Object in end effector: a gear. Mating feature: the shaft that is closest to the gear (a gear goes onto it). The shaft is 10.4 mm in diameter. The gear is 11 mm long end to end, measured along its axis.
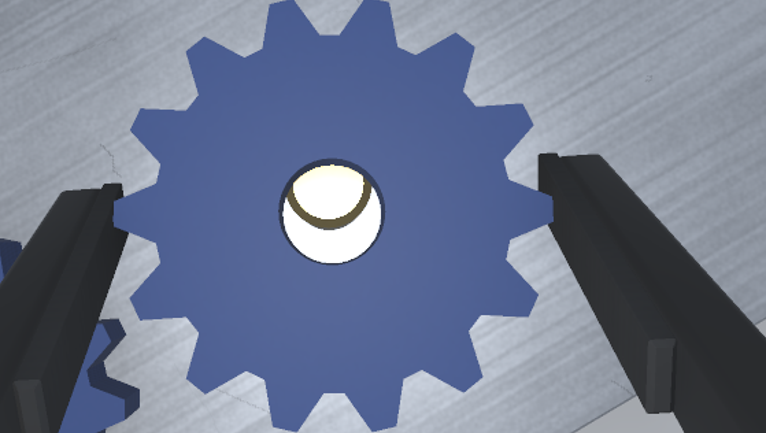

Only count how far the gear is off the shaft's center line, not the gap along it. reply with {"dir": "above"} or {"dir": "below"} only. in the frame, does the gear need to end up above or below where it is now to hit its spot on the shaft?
{"dir": "above"}
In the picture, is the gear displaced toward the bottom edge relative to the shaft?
Yes
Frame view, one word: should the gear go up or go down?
up
